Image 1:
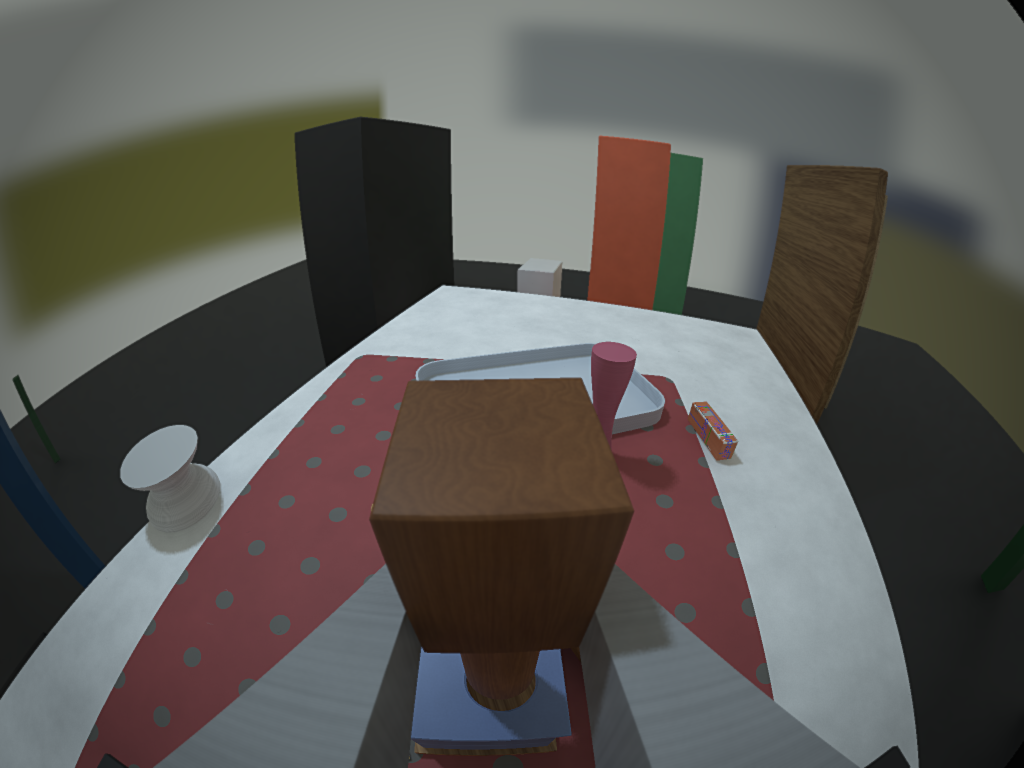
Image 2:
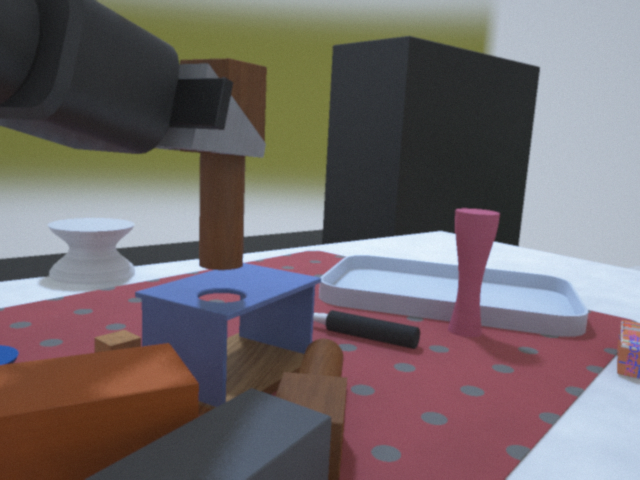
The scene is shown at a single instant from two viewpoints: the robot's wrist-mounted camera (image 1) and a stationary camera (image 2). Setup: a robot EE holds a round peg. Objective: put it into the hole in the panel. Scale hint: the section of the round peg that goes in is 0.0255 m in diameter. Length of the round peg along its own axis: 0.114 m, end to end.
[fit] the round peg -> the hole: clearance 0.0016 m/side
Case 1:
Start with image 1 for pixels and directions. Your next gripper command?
It's lined up and straight, so slide it straight in.
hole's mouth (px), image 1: (501, 679)
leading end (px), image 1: (499, 668)
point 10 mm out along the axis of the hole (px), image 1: (501, 672)
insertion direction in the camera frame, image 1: [-0.01, 0.86, 0.51]
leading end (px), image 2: (221, 265)
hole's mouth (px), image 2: (222, 294)
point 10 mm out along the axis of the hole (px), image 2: (222, 278)
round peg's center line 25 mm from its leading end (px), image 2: (221, 222)
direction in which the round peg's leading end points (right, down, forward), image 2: [-0.05, 0.98, 0.18]
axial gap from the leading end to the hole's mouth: 18.1 mm
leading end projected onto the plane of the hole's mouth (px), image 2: (220, 294)
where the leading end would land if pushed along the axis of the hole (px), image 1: (499, 680)

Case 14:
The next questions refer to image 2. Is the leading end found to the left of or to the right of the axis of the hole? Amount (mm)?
left, 1.0 mm
